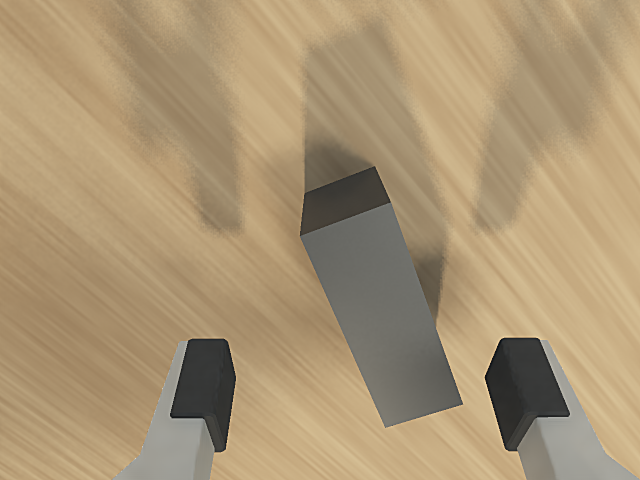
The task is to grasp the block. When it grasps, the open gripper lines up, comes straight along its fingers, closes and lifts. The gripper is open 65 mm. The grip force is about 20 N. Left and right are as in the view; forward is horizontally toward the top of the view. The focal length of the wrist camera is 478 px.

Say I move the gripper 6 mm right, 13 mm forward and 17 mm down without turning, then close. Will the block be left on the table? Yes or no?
No
